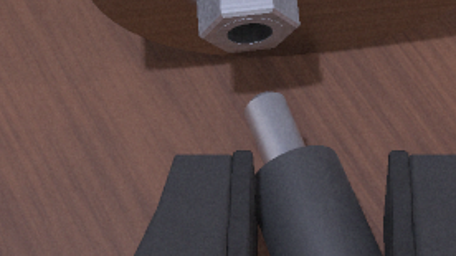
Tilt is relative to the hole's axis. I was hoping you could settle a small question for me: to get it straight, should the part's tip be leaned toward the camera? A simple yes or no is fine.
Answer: Yes
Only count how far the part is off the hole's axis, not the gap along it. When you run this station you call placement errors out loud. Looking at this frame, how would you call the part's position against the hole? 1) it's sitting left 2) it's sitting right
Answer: 2
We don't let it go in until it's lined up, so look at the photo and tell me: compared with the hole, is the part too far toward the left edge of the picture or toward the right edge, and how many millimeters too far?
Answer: Toward the right edge, 0.8 mm
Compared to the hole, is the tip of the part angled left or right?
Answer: Left.
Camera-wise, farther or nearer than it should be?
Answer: Farther
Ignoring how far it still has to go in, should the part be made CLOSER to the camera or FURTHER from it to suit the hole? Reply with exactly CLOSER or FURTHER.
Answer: CLOSER
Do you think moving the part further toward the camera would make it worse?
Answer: No
